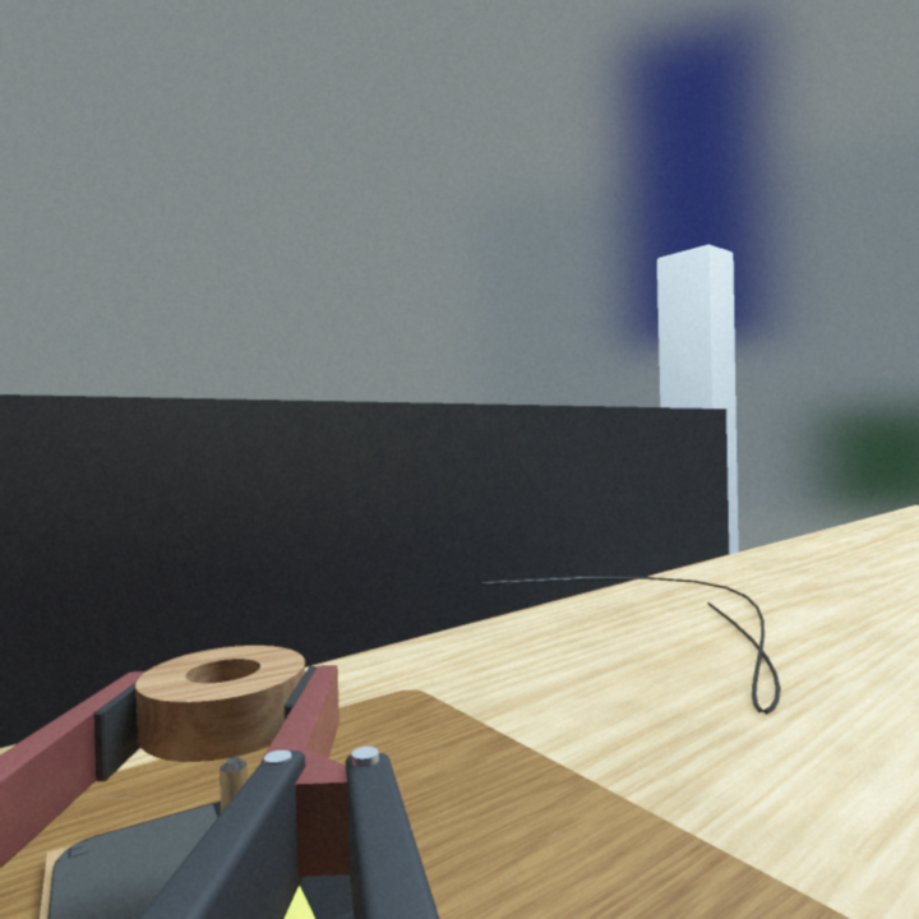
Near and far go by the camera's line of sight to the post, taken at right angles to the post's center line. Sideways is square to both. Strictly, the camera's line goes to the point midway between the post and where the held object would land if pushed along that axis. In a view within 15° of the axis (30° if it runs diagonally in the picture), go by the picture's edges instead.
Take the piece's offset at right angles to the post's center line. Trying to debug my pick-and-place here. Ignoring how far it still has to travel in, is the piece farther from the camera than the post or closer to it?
Closer

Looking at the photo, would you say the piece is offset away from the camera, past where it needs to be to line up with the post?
No

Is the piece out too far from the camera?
No

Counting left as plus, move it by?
-1 mm
